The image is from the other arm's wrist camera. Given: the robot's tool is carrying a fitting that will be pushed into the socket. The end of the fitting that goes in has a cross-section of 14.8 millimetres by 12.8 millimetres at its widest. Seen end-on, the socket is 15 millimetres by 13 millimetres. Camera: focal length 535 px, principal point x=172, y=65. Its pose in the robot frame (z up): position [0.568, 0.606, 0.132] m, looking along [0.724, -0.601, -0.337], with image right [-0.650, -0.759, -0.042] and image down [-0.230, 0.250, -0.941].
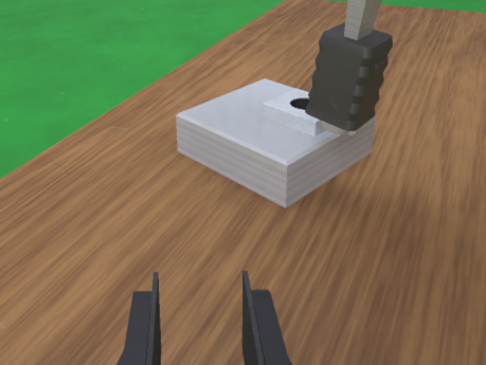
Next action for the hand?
Tilt the fitting's top 7.3° left and 2.1° farther from the camera, pivoting on its tip. Turn it 7.3° clockwise, as seen from its top. Shift the fitting 14 mm left and 29 mm farther from the camera. Then push it straight in.
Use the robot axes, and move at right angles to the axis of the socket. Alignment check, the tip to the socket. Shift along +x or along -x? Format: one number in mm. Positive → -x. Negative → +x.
-28
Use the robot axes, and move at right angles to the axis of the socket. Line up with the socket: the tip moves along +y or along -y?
-y
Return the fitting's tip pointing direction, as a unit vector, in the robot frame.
[0.13, 0.04, -0.99]
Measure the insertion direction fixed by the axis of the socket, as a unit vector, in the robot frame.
[0.00, 0.00, -1.00]
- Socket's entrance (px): x=305, y=103
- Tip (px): x=336, y=127
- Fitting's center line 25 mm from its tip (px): x=349, y=72
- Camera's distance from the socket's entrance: 25.8 cm
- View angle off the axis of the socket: 66.3°
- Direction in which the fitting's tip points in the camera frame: [-0.07, 0.91, 0.40]
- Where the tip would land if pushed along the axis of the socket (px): x=336, y=134
